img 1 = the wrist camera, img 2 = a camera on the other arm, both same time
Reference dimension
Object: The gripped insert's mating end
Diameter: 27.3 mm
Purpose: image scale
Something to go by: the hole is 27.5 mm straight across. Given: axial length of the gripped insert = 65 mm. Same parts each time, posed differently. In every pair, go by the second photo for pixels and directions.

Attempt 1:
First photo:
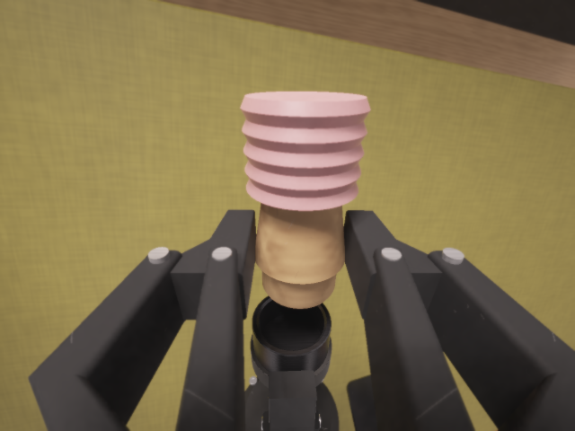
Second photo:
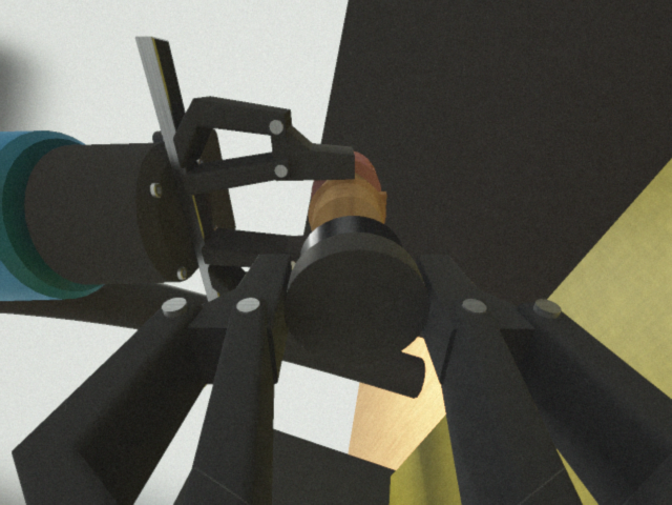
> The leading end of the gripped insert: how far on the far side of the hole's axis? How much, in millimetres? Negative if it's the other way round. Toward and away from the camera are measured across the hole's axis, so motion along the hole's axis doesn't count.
-2.2
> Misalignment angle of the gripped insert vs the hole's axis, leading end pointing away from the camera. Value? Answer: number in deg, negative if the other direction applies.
0
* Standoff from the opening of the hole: 21.0 mm

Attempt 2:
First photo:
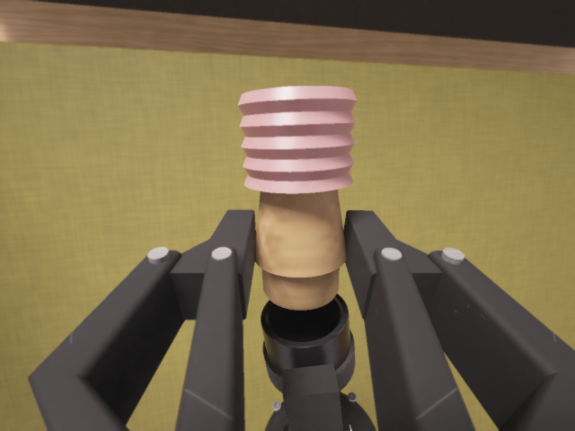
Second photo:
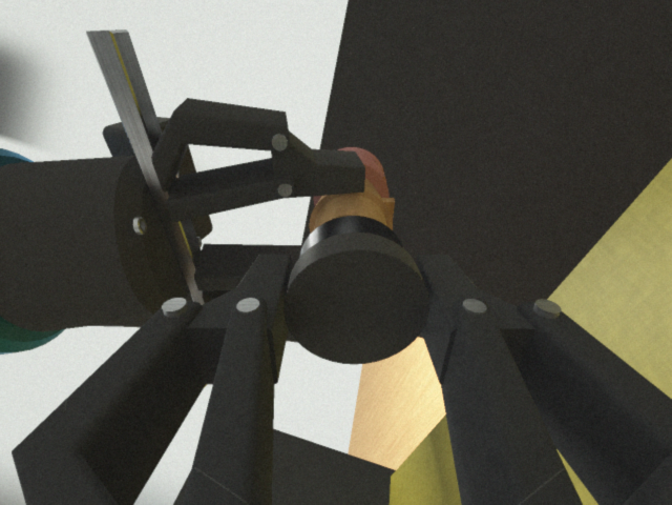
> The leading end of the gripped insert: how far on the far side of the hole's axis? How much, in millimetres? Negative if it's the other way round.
0.0
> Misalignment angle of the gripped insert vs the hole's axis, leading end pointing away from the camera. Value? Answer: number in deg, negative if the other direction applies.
+5
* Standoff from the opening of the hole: 10.9 mm
